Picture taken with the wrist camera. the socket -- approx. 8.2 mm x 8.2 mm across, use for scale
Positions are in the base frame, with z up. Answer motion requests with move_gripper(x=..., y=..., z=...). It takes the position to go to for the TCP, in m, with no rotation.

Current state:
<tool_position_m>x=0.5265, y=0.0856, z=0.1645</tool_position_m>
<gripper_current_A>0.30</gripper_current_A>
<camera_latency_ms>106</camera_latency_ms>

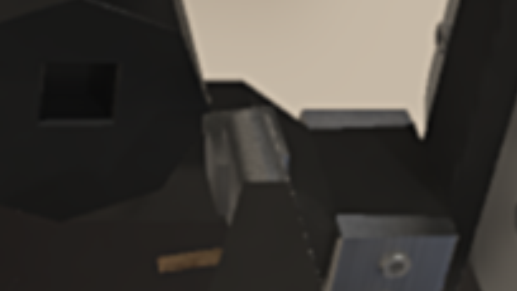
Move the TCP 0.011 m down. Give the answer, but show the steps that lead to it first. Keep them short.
Now at x=0.5265, y=0.0856, z=0.1645
Move by x=0.0000, y=0.0000, z=-0.0110
x: 0.5265 + 0.0000 = 0.5265
y: 0.0856 + 0.0000 = 0.0856
z: 0.1645 - 0.0110 = 0.1535
=> move_gripper(x=0.5265, y=0.0856, z=0.1535)
